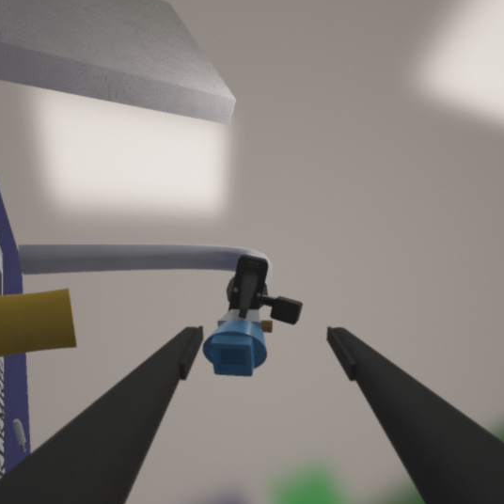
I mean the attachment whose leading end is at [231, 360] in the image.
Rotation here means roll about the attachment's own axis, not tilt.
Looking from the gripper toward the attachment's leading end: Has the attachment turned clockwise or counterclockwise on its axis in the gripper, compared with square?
Clockwise
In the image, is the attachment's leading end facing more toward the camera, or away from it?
Toward
